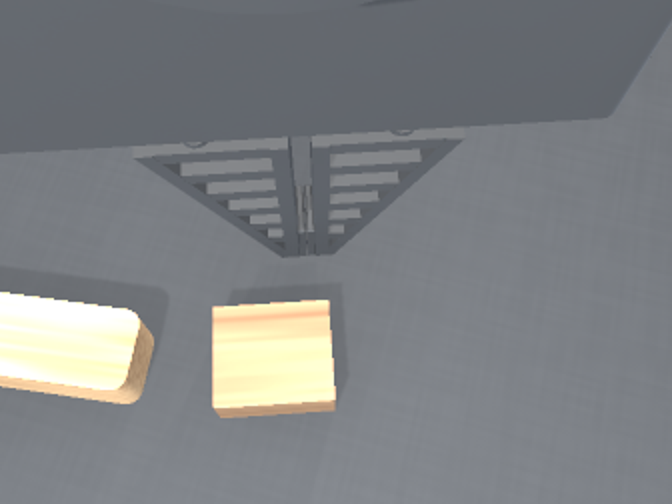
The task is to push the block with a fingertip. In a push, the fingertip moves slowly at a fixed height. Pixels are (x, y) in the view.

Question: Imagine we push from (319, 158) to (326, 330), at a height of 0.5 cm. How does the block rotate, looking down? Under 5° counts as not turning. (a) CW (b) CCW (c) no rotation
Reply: a
